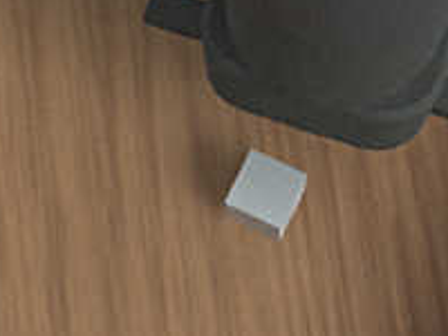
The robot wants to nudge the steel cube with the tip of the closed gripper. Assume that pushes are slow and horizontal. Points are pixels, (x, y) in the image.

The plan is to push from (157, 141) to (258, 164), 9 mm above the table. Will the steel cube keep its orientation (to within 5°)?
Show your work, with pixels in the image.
In the image, it goes mostly right.
The center of mass is at (265, 196).
The push's line passes above the center of mass.
Pushing right, above the center of mass, turns it clockwise.
Answer: No.
